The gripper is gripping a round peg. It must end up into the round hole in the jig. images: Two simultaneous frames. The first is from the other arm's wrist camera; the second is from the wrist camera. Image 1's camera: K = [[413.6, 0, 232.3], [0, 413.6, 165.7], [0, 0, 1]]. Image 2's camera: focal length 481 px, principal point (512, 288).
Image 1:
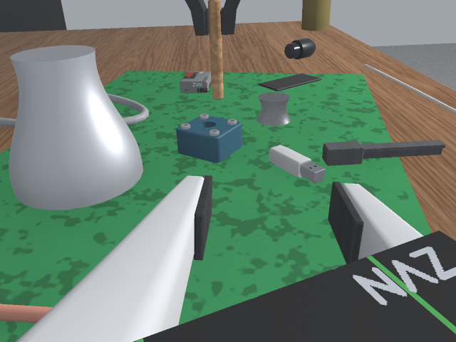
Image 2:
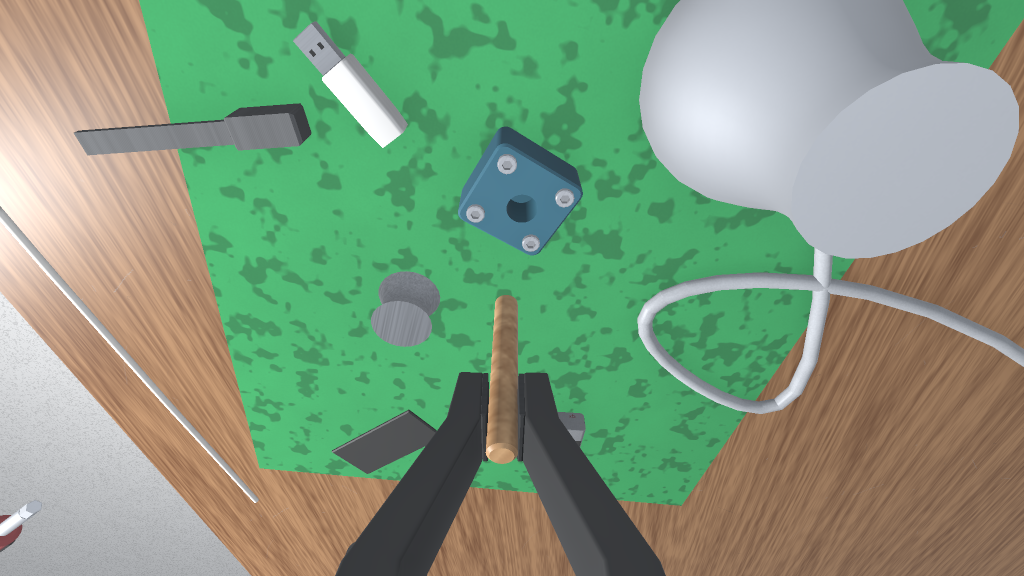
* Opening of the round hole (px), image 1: (207, 124)
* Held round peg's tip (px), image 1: (217, 98)
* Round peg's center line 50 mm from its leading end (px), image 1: (215, 27)
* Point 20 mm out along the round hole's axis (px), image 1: (206, 95)
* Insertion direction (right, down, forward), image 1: [0.03, 0.89, 0.45]
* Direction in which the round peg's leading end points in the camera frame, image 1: [0.02, 0.88, 0.48]
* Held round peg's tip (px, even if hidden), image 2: (506, 302)
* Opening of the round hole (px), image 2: (522, 208)
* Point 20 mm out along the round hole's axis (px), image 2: (523, 239)
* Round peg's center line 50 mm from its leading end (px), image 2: (503, 405)
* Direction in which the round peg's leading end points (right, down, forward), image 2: [0.01, -0.57, 0.82]
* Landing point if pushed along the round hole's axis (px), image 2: (506, 292)
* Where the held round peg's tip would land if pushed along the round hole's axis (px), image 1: (218, 106)
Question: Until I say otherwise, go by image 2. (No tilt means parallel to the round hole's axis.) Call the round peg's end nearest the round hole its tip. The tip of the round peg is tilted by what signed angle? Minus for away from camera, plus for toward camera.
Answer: -2°
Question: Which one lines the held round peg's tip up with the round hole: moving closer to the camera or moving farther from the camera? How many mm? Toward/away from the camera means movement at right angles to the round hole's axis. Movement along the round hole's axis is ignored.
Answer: Closer, 35.8 mm
